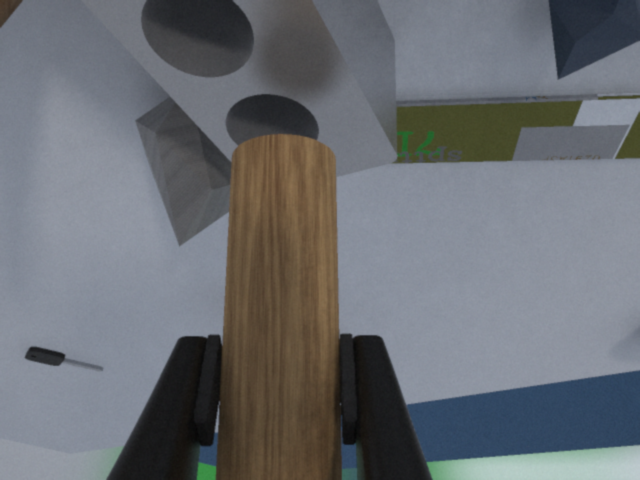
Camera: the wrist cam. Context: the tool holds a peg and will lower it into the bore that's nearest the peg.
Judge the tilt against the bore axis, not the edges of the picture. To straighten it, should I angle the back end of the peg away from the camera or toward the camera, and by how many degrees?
Toward the camera, 11.7 degrees
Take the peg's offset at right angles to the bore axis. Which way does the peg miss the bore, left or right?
right
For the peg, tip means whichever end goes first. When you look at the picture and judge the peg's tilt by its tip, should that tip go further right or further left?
The tip should go further right.
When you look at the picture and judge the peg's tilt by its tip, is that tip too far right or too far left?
The tip is too far left.
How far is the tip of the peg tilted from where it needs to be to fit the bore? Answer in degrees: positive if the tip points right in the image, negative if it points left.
-5.5°
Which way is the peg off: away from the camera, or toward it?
toward
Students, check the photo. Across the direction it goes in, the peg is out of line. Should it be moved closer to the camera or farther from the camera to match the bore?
Farther
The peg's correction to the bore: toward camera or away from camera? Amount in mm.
Away from camera, 8.3 mm.
